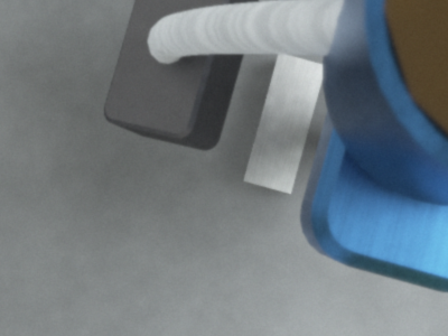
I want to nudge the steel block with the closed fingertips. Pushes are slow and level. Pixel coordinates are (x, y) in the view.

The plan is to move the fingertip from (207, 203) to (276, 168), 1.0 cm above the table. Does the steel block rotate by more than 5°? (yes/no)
yes
